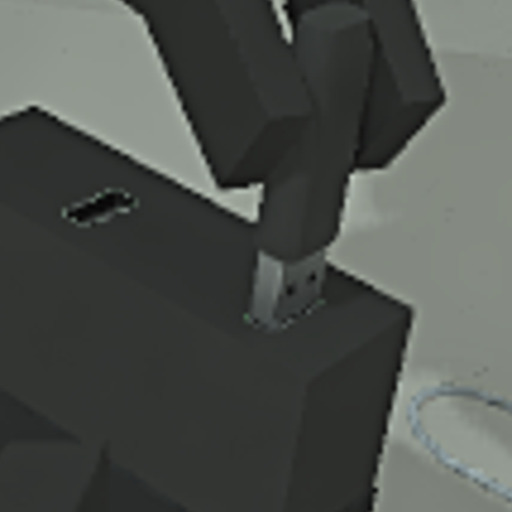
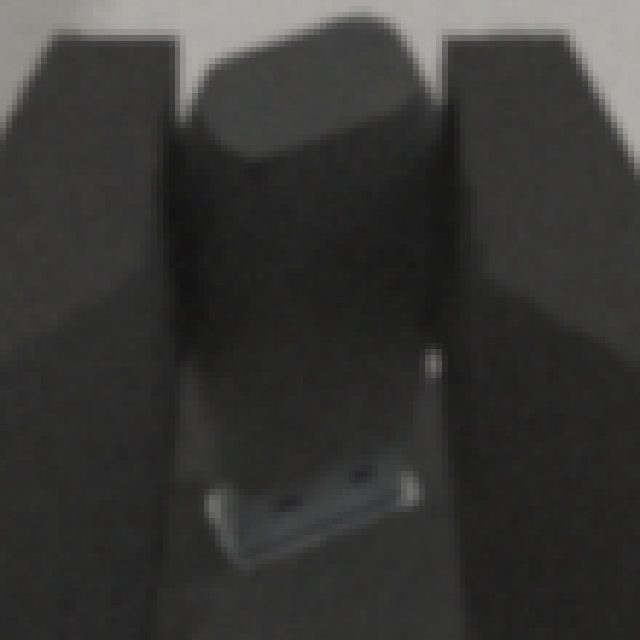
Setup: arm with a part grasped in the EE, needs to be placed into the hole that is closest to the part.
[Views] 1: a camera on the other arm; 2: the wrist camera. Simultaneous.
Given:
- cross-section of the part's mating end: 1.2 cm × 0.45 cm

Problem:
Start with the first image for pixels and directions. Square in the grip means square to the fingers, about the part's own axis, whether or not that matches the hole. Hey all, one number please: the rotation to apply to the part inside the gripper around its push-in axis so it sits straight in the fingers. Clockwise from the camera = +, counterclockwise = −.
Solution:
23.2°
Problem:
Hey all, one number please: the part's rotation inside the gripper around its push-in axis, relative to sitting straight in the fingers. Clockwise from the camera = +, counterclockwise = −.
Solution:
-23.2°
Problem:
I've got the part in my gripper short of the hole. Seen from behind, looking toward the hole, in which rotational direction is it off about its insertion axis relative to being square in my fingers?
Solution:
Counter-clockwise
